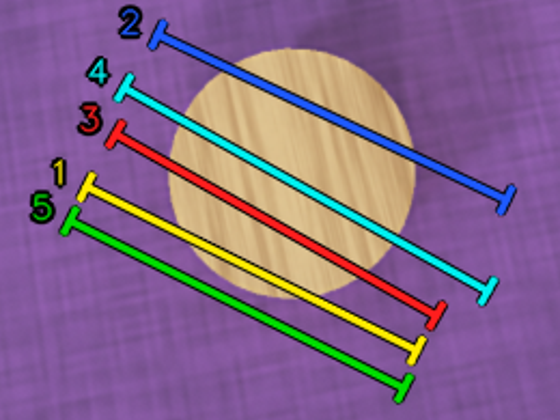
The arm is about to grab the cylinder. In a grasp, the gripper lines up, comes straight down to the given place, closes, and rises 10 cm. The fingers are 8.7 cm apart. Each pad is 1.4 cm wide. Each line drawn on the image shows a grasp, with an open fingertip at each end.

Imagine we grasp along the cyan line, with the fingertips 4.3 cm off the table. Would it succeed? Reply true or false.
false
